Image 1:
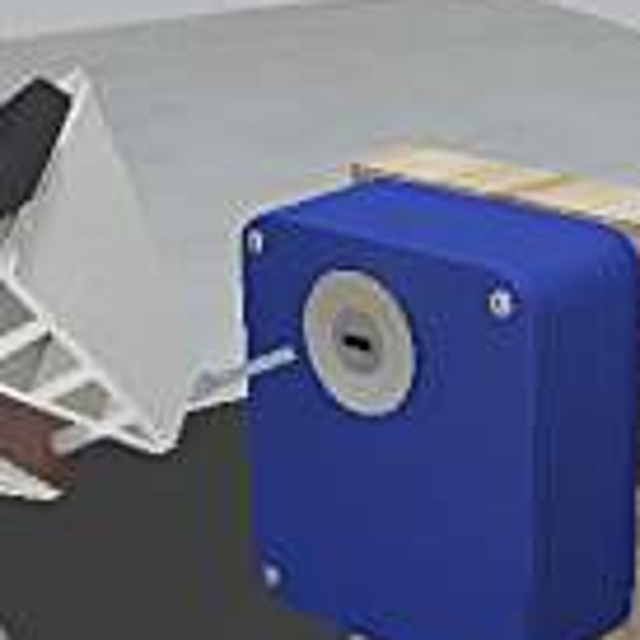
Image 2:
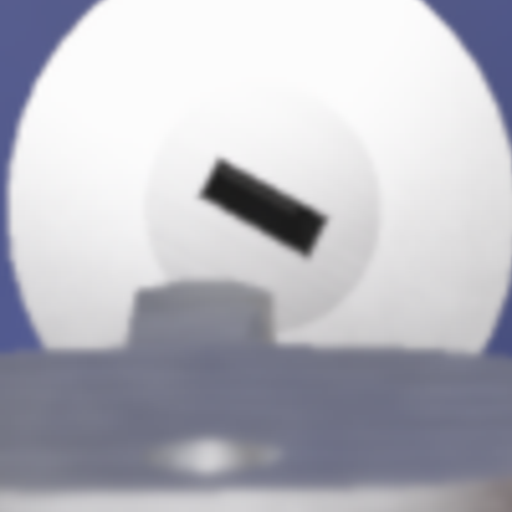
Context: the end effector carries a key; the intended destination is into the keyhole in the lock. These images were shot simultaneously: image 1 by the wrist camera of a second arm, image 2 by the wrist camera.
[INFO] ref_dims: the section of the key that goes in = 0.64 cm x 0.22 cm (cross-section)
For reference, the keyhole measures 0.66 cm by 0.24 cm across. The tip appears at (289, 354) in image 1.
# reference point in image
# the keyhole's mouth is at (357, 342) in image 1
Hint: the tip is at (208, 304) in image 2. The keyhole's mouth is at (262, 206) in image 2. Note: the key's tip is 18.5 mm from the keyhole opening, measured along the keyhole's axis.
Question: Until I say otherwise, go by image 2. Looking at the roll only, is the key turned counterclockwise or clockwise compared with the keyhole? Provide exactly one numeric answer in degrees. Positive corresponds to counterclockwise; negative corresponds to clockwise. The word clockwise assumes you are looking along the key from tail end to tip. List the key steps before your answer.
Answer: Across its tip, its midline runs from (186, 304) to (229, 304)
Matched to the keyhole, that would run from (189, 293) to (227, 315)
So it's rolled about 29° counterclockwise
Answer: 29
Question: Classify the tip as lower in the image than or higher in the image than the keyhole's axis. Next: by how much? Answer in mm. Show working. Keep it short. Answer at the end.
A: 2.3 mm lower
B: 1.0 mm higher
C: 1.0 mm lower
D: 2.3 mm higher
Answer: Tip at (208, 304), keyhole at (262, 206)
Gap along the axis ≈ 18.5 mm
Pushed straight in, it lands at (207, 253)
Its miss has a component of 47.1 px down in the image
Scale that way ≈ 20.38 px/mm
Offset = 47.1 / 20.38 = 2.3 mm
Answer: A
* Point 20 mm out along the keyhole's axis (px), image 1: (277, 373)
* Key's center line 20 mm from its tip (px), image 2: (209, 381)
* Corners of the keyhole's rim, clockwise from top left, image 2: (217, 153), (330, 216), (308, 260), (195, 196)
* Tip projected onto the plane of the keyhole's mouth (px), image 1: (363, 326)
